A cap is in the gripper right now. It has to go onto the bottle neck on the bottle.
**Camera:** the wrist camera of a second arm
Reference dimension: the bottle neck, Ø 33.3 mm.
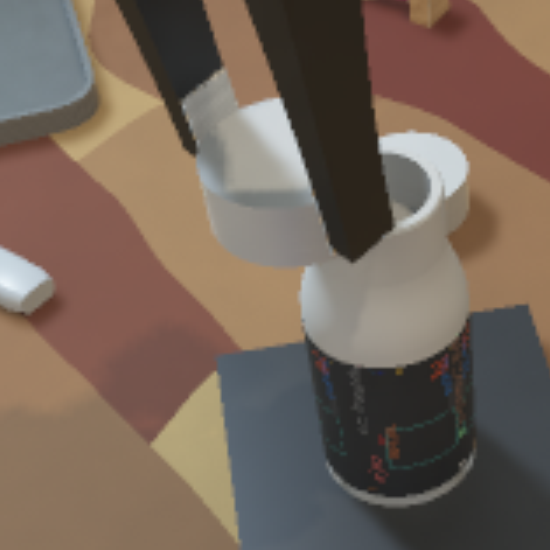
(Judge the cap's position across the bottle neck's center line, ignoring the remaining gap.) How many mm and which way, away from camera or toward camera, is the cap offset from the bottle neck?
14.0 mm toward the camera.
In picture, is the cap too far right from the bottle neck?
No
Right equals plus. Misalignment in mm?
-17.3 mm
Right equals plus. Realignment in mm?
17.3 mm
